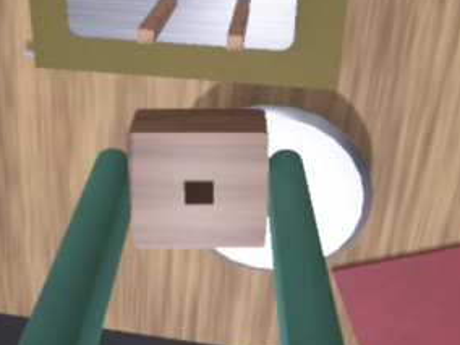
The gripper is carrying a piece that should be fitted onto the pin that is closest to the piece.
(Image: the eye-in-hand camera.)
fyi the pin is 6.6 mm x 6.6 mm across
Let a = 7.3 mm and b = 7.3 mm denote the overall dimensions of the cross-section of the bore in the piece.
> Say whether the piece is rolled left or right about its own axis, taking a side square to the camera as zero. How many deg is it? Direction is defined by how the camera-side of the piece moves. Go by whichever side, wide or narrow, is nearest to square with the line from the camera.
left, 5 deg
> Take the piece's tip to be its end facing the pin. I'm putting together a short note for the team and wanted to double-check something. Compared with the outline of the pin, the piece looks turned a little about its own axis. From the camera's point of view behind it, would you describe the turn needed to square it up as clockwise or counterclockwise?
Clockwise
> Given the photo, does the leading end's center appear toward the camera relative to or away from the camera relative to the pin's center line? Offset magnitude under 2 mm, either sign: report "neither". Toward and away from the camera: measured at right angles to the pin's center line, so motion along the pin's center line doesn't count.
away
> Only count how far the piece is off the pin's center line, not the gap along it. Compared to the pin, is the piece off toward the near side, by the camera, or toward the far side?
Toward the far side, 4 mm.
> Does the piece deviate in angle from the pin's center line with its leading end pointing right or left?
left
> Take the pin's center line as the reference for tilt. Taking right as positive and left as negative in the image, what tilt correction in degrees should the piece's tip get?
5°
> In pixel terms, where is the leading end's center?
(201, 164)
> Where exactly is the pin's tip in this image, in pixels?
(234, 42)
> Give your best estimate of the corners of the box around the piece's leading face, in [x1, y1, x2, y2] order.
[134, 108, 266, 217]
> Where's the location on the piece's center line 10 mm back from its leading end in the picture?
(199, 188)
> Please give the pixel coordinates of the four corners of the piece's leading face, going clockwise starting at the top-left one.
(134, 108), (266, 108), (263, 217), (141, 217)
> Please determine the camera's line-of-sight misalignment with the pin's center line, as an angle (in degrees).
23 deg
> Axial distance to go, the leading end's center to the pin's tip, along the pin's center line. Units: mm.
79 mm
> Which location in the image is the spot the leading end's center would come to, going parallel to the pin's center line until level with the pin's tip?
(229, 50)
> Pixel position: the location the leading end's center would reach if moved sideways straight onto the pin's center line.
(208, 154)
